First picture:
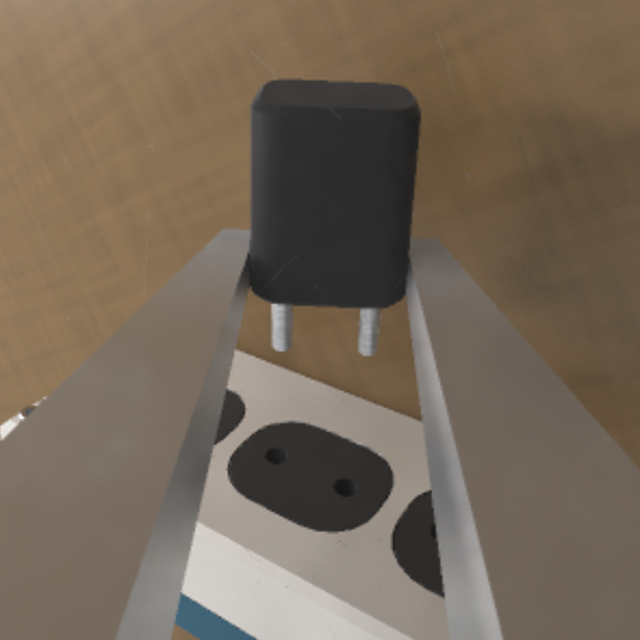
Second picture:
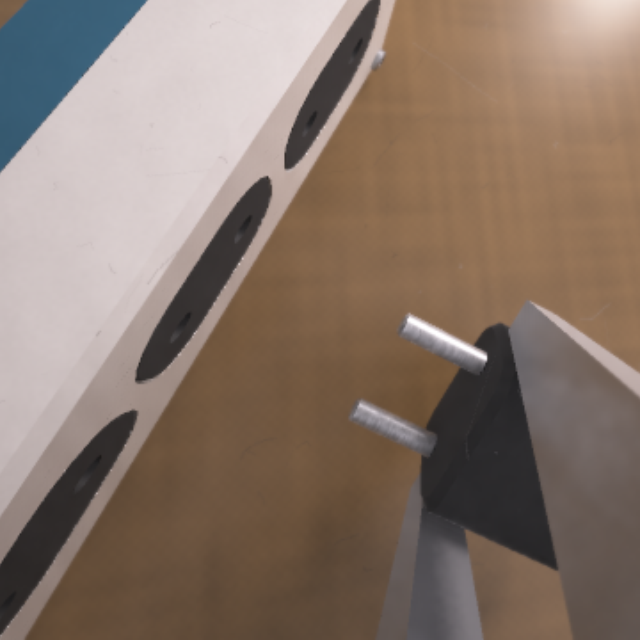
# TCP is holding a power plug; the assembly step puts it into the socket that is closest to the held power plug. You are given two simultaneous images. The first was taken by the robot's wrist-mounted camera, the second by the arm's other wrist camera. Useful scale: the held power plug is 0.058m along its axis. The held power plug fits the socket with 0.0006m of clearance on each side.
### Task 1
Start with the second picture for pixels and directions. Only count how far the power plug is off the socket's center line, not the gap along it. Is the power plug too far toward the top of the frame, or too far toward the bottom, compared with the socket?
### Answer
Too far toward the bottom

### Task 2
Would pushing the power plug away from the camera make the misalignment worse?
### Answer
Yes
